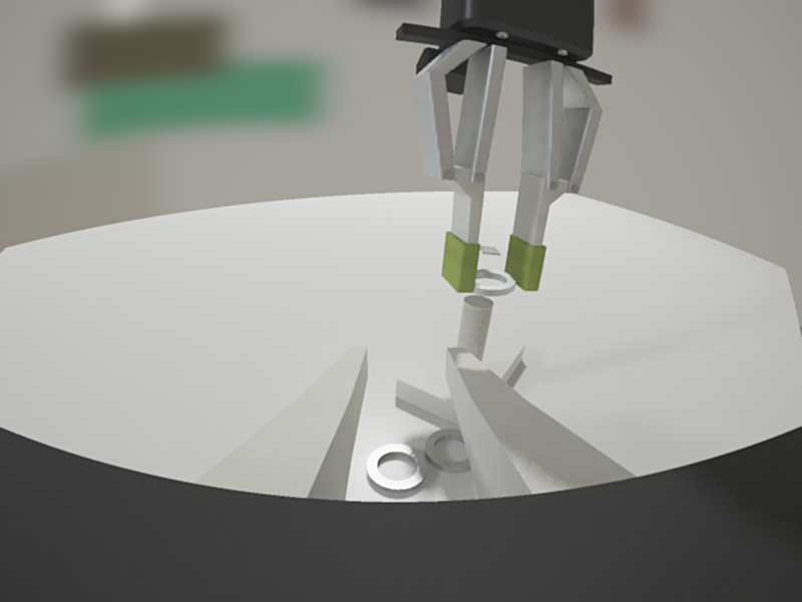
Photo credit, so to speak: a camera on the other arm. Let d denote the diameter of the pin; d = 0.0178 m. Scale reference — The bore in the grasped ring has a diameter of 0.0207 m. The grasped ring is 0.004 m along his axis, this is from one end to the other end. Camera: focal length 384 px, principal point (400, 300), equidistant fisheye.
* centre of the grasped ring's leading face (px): (488, 285)
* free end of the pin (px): (478, 301)
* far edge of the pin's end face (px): (479, 295)
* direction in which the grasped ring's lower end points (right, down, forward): [0.01, 0.90, 0.43]
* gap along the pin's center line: 11 mm
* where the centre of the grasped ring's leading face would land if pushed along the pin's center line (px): (485, 302)

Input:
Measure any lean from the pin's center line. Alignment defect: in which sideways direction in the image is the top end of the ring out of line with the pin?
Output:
Left

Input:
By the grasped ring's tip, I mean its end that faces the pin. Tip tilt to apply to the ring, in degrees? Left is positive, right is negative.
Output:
+5°
